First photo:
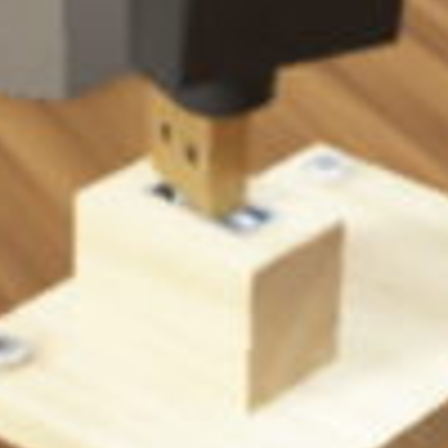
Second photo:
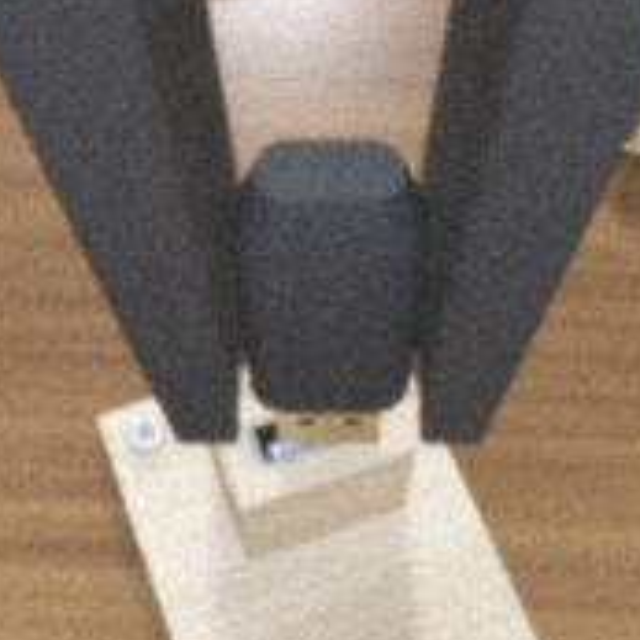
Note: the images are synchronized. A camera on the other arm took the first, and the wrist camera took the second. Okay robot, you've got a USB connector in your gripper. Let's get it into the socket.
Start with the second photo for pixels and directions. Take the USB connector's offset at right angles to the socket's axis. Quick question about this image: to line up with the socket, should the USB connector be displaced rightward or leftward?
It should be displaced leftward.

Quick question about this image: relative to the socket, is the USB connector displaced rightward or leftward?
It's displaced rightward.

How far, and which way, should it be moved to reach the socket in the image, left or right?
2.6 mm left

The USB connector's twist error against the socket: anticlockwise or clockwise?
The twist error is clockwise.

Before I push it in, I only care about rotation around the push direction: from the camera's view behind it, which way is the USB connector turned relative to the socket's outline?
Clockwise

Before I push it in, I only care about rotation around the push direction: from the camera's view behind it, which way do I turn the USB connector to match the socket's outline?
Counterclockwise
